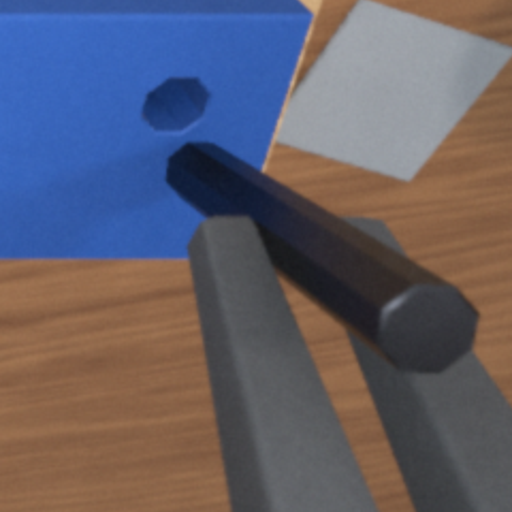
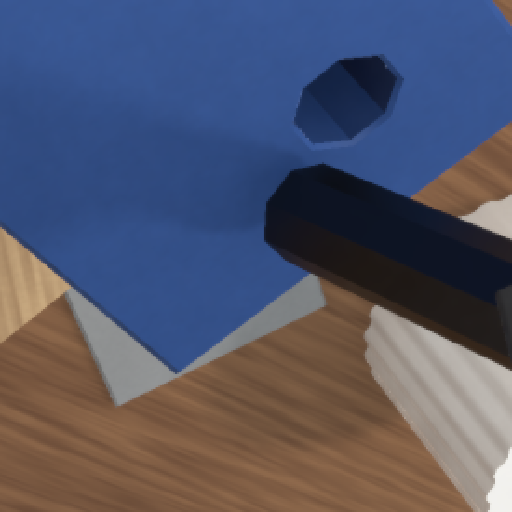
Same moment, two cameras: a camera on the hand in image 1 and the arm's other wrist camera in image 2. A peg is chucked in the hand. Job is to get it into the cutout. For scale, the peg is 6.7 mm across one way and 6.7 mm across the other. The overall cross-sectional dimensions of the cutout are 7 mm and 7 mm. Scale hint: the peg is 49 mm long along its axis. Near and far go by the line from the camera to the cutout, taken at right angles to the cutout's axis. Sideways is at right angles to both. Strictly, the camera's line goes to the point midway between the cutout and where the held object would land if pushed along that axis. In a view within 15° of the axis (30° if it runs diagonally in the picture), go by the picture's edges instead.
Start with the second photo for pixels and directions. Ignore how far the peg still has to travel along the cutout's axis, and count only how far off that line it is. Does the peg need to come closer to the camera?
Yes.
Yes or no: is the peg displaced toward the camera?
No
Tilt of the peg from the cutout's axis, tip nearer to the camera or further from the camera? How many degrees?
Further, 6°
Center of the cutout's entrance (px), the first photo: (176, 106)
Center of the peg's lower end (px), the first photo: (195, 170)
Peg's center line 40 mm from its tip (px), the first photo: (366, 287)
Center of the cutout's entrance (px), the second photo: (347, 103)
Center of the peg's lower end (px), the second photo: (301, 210)
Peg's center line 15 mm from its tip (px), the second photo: (466, 284)
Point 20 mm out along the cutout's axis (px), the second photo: (511, 288)
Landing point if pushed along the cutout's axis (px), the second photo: (284, 189)
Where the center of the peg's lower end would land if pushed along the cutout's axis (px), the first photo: (188, 158)
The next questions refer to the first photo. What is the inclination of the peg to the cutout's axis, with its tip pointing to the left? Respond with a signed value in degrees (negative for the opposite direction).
9
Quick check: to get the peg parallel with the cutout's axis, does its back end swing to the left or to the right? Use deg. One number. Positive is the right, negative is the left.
-9
